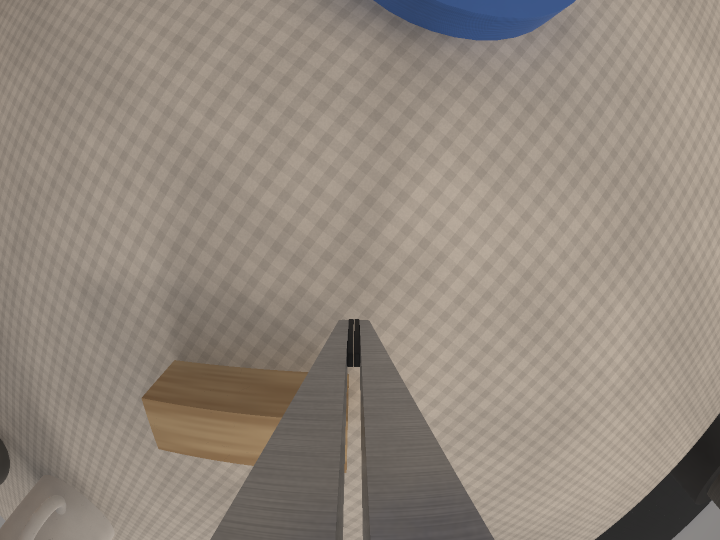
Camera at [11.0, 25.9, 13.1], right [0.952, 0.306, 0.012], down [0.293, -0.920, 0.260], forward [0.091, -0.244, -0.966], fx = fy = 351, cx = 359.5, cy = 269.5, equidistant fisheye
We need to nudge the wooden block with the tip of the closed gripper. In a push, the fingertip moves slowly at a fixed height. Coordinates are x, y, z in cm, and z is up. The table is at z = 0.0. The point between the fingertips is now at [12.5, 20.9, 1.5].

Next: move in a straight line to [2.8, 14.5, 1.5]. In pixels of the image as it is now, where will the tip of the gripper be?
[116, 377]

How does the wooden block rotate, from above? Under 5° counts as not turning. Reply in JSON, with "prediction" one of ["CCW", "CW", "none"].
{"prediction": "none"}

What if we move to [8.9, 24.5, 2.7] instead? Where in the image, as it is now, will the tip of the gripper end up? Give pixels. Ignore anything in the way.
[273, 201]

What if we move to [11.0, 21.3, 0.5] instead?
[318, 293]

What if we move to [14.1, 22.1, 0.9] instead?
[404, 302]

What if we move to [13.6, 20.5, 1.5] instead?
[378, 343]
